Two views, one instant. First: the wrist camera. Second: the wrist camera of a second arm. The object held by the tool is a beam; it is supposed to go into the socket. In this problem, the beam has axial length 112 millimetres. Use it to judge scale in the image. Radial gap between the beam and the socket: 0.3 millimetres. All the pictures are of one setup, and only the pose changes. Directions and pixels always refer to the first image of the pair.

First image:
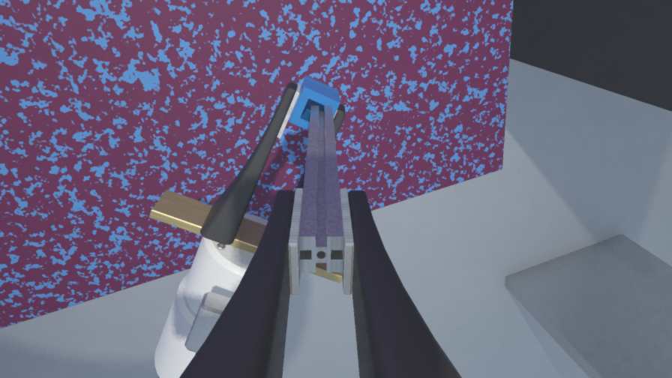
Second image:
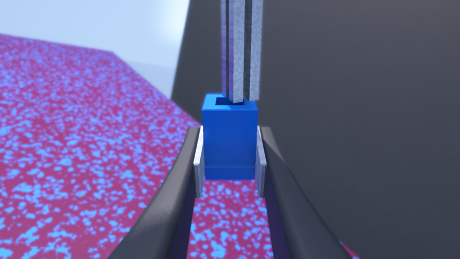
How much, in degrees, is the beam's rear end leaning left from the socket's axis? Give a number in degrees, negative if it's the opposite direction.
0
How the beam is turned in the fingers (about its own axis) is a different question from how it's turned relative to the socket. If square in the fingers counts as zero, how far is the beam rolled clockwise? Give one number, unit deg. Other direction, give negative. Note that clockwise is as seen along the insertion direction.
0
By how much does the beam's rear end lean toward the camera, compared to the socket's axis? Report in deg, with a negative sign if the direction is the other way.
0
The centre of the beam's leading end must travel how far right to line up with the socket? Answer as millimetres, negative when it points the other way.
-3.6
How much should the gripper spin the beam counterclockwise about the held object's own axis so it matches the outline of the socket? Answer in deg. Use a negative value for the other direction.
-24
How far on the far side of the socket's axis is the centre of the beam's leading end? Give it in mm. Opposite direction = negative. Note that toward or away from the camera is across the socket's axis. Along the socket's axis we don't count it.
1.1
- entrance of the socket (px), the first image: [314, 112]

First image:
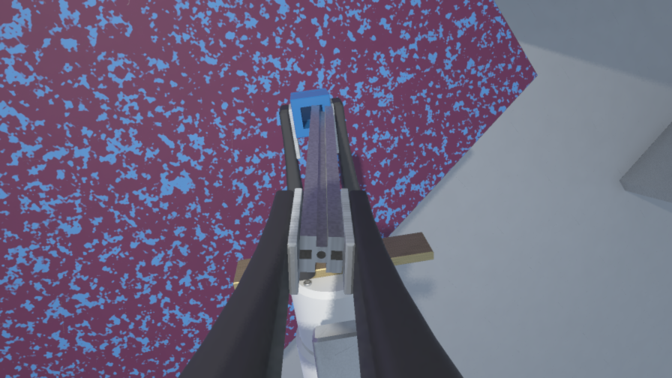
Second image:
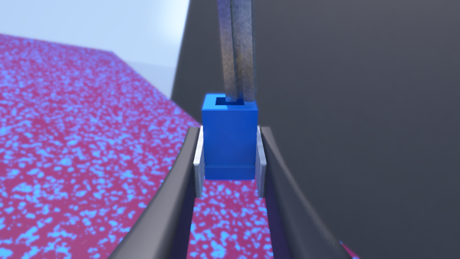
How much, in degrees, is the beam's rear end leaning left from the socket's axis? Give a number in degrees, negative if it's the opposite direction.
3
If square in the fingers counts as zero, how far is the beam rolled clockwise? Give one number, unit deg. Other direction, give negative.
2
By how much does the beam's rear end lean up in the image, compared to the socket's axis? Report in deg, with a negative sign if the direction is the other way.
-6
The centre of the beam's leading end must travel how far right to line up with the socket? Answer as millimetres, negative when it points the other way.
-4.3
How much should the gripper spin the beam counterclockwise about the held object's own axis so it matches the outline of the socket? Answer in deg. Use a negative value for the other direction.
10
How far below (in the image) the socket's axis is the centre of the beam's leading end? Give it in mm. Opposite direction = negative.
-0.7
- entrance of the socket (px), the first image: [312, 116]

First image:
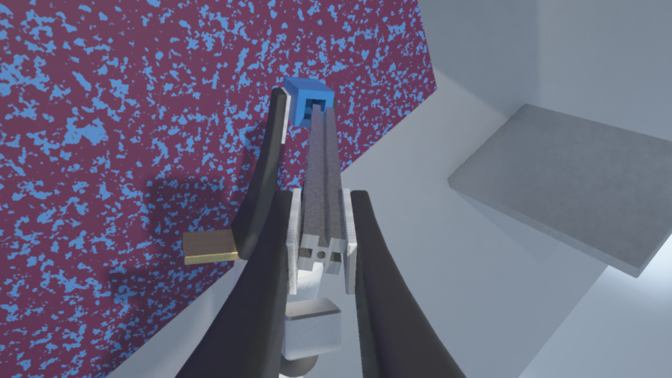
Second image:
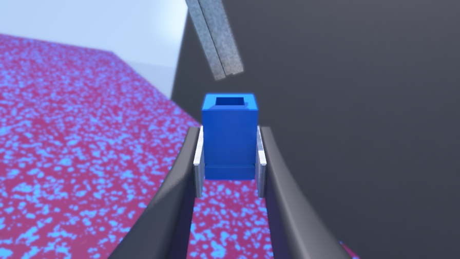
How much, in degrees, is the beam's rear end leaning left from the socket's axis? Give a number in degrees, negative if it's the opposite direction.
20
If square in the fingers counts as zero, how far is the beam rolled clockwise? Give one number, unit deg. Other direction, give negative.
10
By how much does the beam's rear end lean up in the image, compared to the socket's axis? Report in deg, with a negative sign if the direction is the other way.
3
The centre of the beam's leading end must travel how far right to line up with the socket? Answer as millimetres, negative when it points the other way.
0.0
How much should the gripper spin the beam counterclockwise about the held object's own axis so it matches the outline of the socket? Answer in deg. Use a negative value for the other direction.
2
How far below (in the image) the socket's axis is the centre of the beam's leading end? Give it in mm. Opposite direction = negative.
0.0
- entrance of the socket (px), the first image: [314, 109]
